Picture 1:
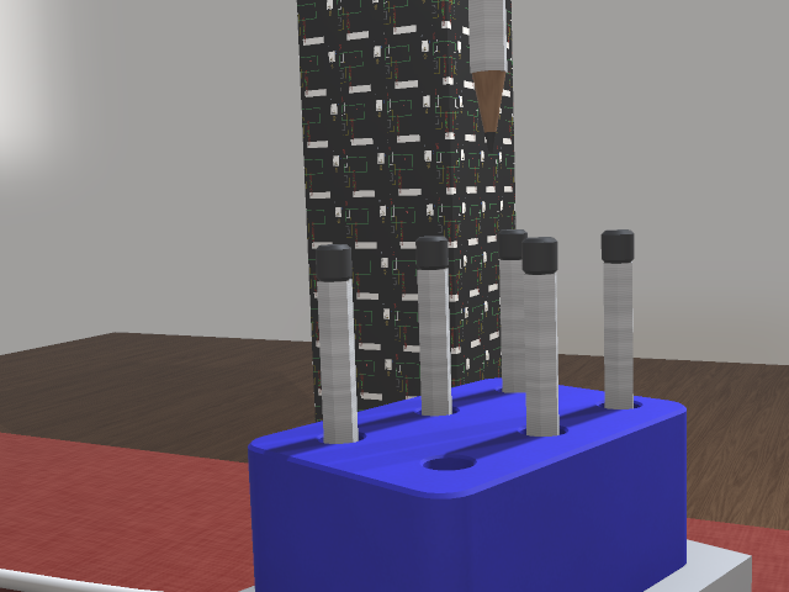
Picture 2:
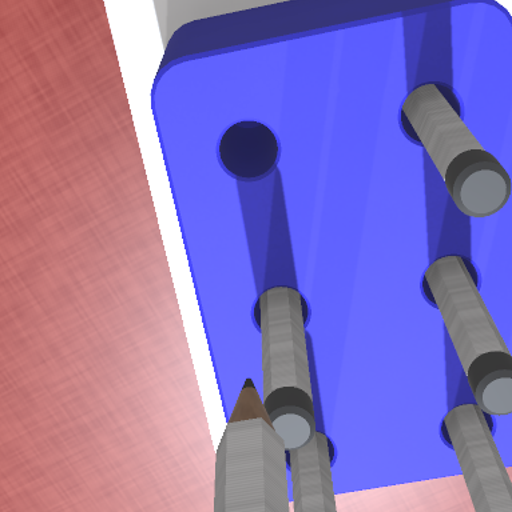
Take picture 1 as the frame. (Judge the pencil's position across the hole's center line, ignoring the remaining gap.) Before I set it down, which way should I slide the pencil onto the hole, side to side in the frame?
Left
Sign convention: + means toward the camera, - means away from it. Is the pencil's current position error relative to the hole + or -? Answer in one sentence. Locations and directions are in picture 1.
The error is -.
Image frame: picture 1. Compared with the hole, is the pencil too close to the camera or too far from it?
Too far
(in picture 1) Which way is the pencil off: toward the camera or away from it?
Away from the camera, 8.9 mm.
